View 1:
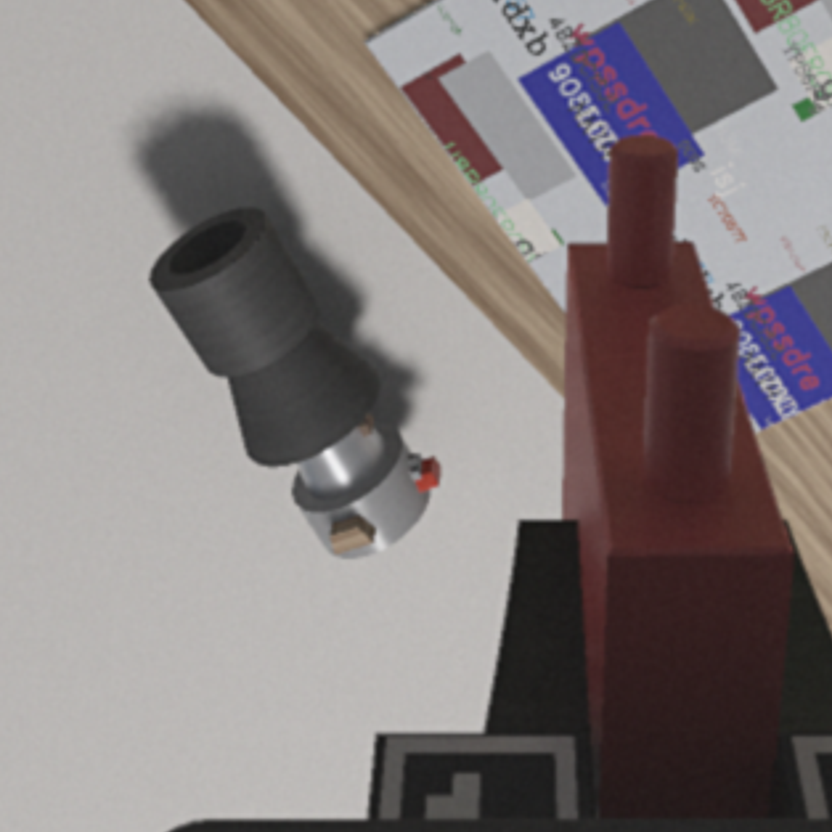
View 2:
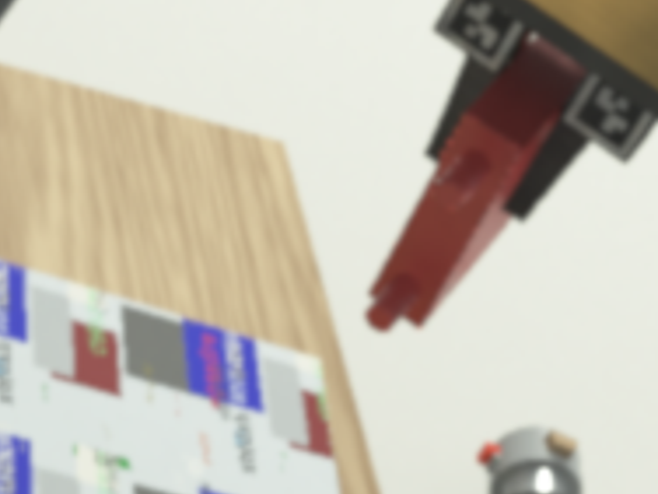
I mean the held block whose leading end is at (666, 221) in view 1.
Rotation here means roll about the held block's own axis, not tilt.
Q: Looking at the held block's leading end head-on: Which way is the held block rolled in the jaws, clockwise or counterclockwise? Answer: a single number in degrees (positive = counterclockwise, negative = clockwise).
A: 1
